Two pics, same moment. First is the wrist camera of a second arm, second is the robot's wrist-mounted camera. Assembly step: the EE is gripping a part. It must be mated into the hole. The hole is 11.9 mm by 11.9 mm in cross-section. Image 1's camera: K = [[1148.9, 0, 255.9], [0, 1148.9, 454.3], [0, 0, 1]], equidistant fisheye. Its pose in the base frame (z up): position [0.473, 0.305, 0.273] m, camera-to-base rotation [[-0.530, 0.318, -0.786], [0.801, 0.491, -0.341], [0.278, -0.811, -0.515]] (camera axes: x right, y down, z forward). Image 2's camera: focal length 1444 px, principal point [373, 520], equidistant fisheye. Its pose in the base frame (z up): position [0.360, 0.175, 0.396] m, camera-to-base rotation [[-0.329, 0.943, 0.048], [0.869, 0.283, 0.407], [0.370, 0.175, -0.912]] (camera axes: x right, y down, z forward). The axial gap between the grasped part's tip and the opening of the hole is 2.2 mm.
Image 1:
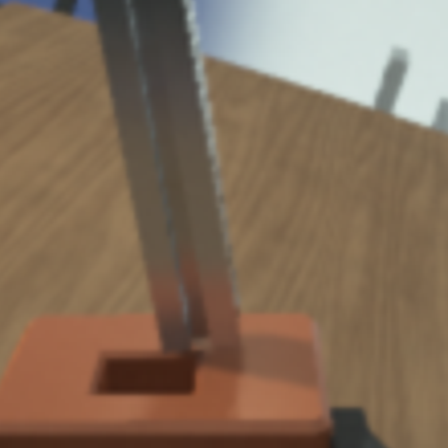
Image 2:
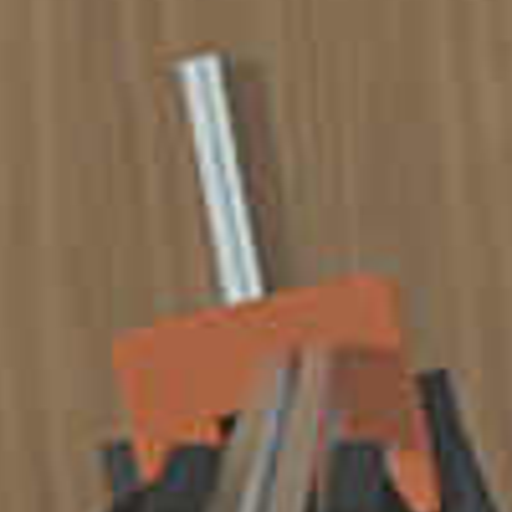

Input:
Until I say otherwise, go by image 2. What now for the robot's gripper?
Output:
Swing the part's rear end 5° right and 10° up in the image, pivoting on its tip. Move the part 4.6 mm left and 9.7 mm down in the image. Then push it straight in.
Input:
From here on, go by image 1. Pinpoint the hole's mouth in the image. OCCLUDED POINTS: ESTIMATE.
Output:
[147, 371]
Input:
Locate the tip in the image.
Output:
[202, 328]
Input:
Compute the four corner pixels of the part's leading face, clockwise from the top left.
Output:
[167, 314], [241, 305], [241, 344], [162, 353]
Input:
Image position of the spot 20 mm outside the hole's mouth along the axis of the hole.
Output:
[141, 215]
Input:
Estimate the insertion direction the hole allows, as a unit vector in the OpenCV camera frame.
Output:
[0.00, 0.88, 0.47]
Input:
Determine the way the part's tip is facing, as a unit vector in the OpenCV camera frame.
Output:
[0.13, 0.79, 0.59]
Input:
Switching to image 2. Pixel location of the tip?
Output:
[303, 383]
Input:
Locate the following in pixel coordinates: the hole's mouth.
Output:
[270, 451]
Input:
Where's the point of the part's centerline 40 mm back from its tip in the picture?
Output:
[283, 475]
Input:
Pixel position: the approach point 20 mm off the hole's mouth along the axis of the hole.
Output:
[273, 471]
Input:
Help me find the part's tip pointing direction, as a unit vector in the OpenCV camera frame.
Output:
[0.01, -0.34, 0.94]
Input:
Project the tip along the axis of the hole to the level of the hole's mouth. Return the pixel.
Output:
[302, 382]
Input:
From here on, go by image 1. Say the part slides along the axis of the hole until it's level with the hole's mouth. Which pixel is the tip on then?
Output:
[203, 344]
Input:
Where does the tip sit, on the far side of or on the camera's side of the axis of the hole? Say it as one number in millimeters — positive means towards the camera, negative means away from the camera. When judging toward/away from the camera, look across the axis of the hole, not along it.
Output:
-8.0
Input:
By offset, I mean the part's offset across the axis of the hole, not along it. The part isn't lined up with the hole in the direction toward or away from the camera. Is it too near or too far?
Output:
Too far
